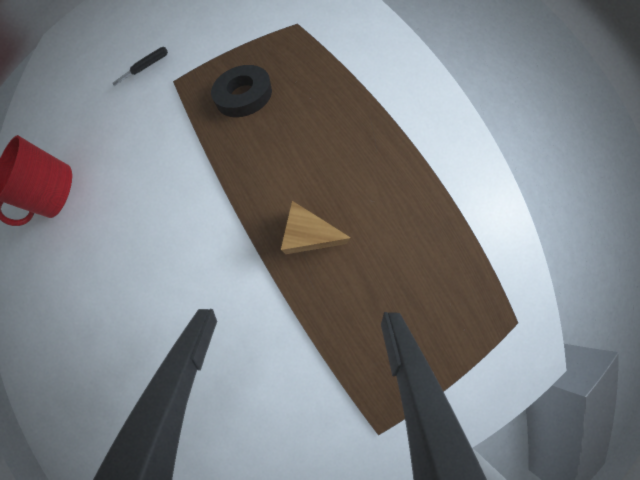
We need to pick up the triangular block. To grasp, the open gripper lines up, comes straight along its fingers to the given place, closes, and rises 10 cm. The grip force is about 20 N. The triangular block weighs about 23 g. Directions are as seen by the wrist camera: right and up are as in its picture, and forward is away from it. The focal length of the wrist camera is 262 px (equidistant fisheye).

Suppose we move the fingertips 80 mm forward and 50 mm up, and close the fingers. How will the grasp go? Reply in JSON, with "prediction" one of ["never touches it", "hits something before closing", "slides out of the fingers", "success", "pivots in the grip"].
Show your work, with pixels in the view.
Open fingertips: (249, 233) and (361, 234)
Their height above the table: 24 mm
Way in: clear.
The fingers overlap it by 16 mm from their tips.
Width at the pads: 57 mm
Once gripped, the pads press on it head-on.
Weight: about 23 g
Center of mass: (308, 233)
The pads can hold that.
Answer: {"prediction": "success"}
